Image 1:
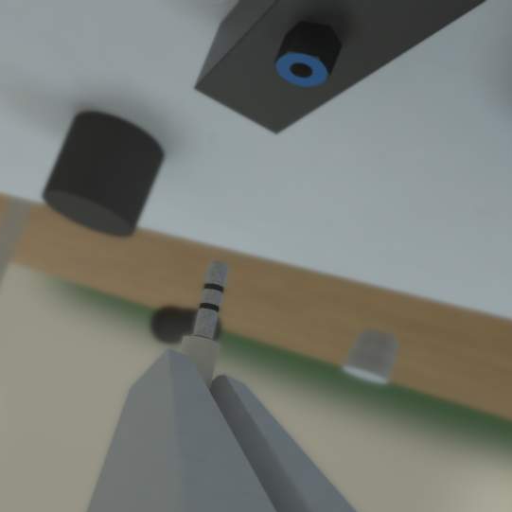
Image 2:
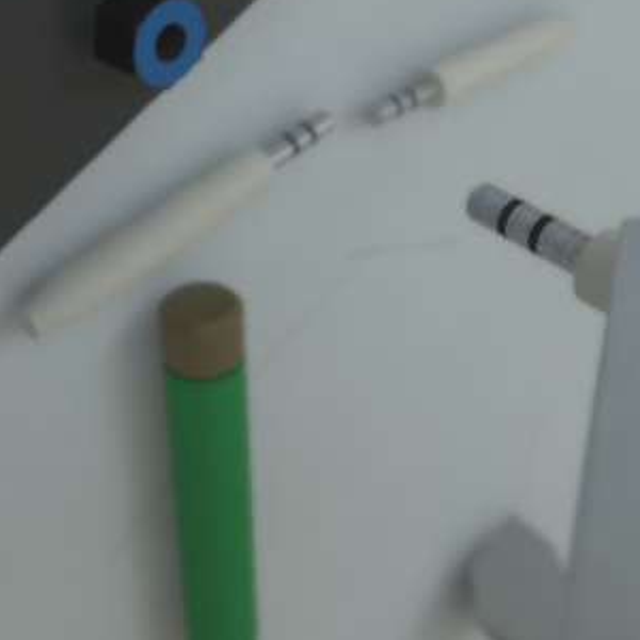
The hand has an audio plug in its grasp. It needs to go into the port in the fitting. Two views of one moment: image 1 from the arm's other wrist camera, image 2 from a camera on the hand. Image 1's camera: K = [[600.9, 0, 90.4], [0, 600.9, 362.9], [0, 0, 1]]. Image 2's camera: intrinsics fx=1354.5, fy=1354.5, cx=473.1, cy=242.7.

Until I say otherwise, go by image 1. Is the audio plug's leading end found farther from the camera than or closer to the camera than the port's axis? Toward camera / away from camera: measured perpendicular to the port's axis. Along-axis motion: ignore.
Closer

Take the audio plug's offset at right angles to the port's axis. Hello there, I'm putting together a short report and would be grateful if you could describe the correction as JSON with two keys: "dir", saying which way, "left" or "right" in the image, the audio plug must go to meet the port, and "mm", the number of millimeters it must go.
{"dir": "right", "mm": 0.6}

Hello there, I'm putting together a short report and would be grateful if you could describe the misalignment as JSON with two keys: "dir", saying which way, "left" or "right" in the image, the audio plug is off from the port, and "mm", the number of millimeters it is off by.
{"dir": "left", "mm": 0.6}

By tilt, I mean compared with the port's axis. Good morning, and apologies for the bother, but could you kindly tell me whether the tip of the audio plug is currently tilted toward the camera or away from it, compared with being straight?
Away

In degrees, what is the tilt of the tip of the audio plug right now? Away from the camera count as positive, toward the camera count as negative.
+4°
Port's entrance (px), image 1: x=301, y=70
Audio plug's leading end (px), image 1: x=219, y=263
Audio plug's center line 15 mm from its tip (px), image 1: x=200, y=346
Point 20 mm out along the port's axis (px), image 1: x=260, y=172
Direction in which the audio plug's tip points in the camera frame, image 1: [0.25, -0.96, 0.13]
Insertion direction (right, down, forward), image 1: [0.38, -0.92, 0.04]
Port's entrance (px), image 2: x=170, y=42
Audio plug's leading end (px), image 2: x=476, y=199
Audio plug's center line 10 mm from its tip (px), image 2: x=563, y=245
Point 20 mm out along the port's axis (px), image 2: x=321, y=112
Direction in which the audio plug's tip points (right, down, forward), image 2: [-0.70, -0.39, 0.60]
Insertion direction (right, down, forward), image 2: [-0.79, -0.39, 0.47]
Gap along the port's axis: 38.2 mm
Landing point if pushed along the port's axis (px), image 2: x=168, y=55
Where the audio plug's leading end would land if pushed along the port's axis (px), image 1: x=299, y=65

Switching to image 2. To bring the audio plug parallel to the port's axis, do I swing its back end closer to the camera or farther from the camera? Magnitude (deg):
Farther, 9°
